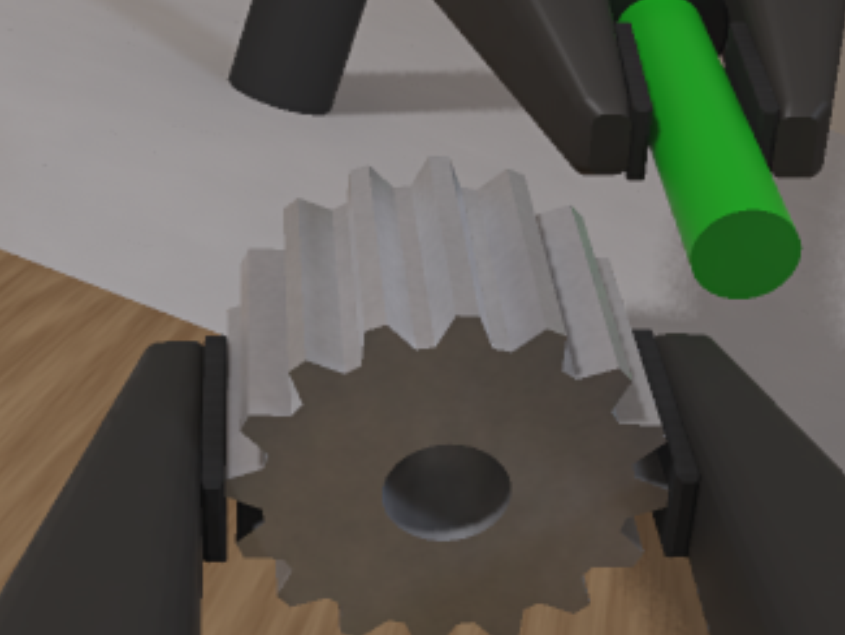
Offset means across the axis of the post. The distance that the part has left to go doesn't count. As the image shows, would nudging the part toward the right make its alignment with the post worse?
No
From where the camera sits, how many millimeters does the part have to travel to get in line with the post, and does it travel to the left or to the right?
27.1 mm, to the right
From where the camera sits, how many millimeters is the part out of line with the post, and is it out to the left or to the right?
27.1 mm, to the left
